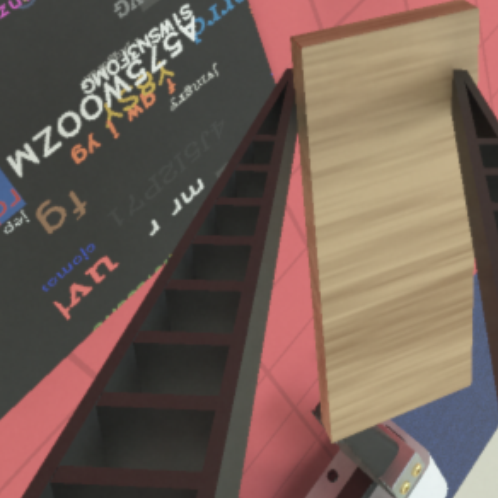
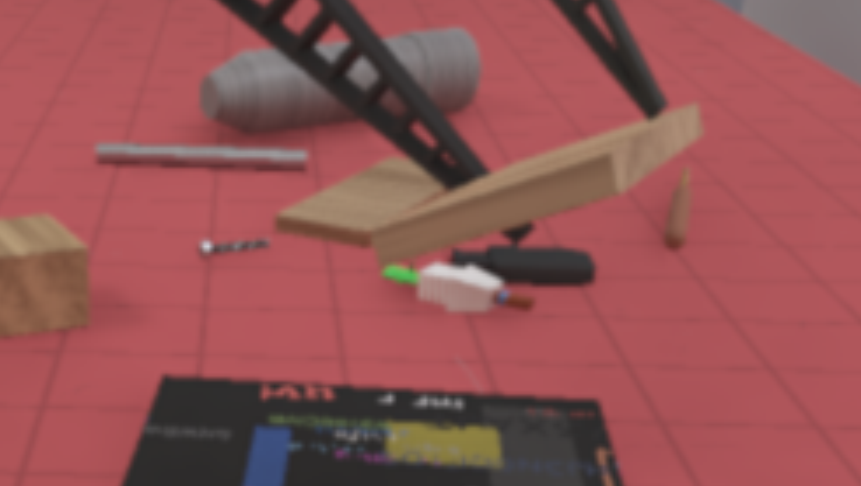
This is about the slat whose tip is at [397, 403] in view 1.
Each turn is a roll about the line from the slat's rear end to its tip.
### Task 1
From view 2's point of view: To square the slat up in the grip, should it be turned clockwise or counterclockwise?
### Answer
Counterclockwise
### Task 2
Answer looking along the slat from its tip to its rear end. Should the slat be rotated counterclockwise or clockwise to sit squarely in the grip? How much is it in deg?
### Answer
Counterclockwise, 26°
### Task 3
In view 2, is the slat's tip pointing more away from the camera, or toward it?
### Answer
Toward
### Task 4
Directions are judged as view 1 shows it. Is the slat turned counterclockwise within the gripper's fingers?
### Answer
Yes
